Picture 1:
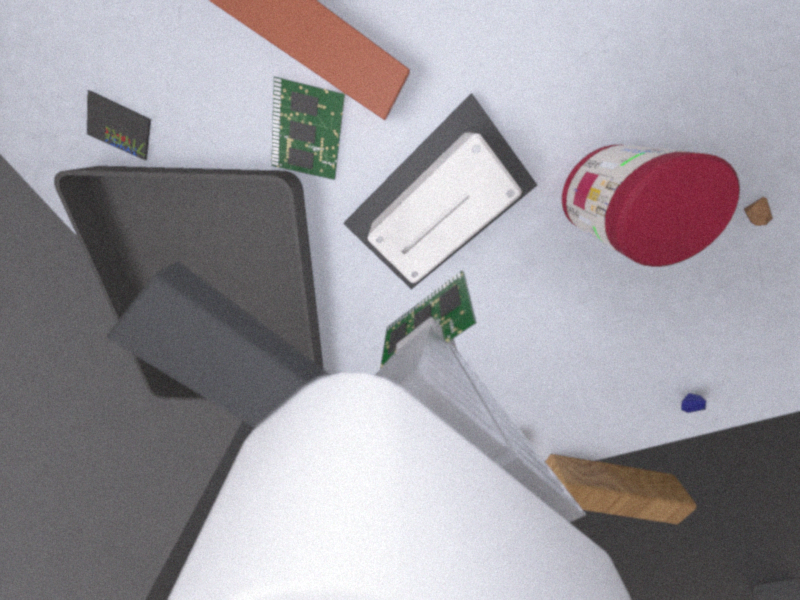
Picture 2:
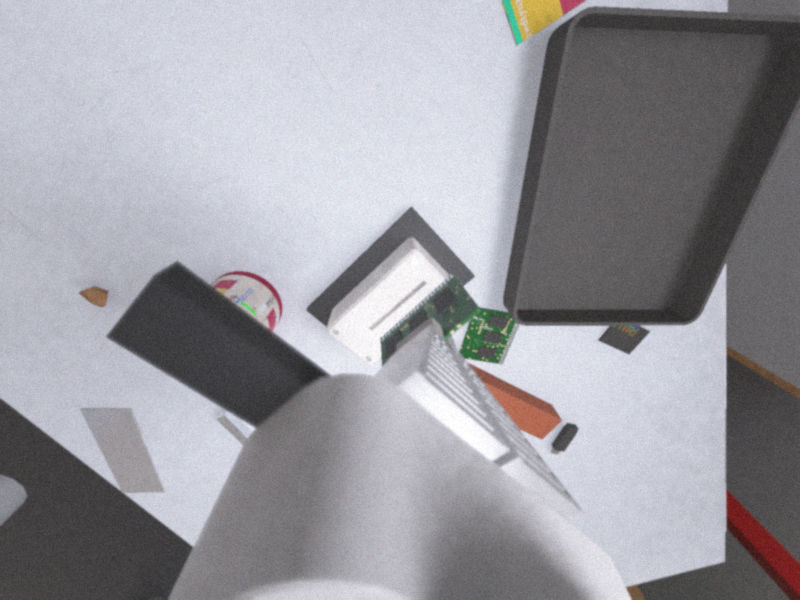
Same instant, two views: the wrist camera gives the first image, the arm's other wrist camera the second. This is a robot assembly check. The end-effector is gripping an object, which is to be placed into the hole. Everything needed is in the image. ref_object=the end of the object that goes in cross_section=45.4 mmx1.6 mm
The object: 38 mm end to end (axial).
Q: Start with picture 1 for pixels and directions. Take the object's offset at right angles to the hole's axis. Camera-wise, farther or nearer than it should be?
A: Farther
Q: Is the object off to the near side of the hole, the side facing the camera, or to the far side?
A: far
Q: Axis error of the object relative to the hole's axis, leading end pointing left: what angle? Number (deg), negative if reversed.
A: -3
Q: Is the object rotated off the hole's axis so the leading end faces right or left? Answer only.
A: Right
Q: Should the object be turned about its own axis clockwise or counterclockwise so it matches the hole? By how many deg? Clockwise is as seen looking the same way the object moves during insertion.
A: 0°
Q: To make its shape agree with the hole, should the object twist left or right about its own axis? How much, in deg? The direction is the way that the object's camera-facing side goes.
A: 0°
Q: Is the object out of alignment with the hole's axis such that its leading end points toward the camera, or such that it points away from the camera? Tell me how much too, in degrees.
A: 2° toward
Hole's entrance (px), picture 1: (434, 225)
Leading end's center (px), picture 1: (423, 300)
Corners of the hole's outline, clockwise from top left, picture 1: (401, 251), (467, 192), (470, 196), (404, 255)
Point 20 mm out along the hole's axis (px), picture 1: (437, 236)
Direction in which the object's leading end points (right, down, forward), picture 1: [0.06, -0.52, 0.85]
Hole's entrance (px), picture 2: (396, 306)
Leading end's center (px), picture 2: (416, 307)
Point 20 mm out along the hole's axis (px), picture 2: (397, 322)
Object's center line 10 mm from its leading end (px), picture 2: (419, 316)
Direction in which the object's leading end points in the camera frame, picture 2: [-0.09, -0.39, 0.92]
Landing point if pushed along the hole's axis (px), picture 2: (409, 272)
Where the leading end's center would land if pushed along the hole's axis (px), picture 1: (419, 263)
